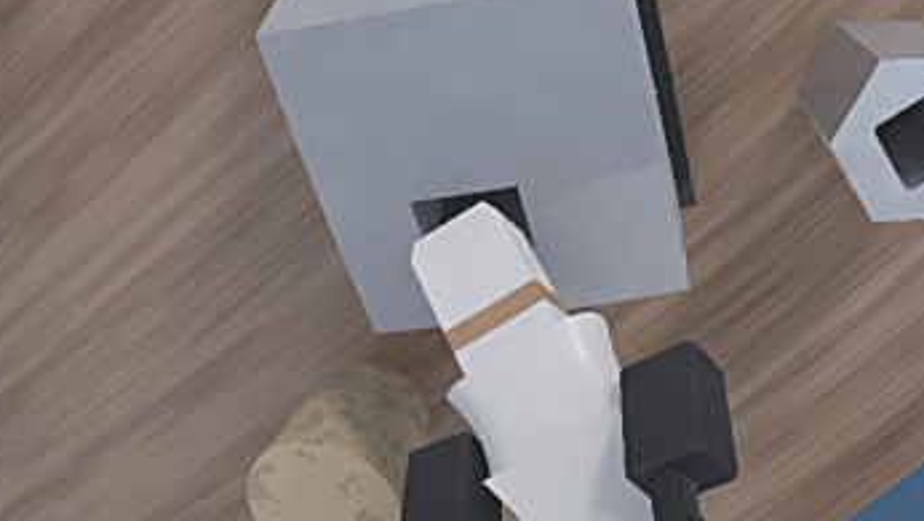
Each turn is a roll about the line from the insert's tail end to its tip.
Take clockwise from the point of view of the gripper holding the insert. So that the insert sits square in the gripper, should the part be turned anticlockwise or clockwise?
anticlockwise
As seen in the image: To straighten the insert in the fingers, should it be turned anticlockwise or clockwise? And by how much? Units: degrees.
11° anticlockwise
